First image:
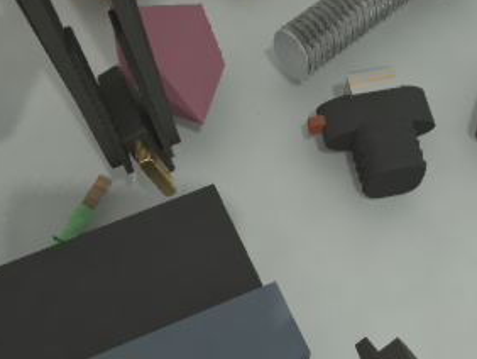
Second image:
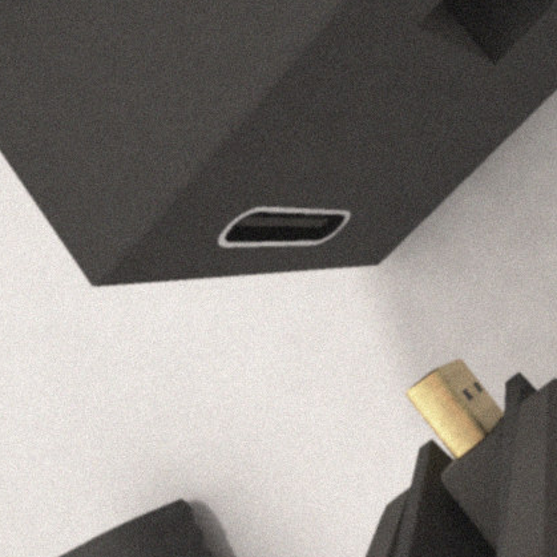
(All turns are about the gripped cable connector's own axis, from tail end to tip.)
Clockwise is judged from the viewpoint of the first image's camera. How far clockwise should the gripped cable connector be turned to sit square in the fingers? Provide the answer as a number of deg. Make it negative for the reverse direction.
11
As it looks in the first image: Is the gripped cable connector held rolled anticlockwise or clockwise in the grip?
Anticlockwise
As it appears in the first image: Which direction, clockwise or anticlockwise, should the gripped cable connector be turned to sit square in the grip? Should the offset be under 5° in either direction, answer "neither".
Clockwise
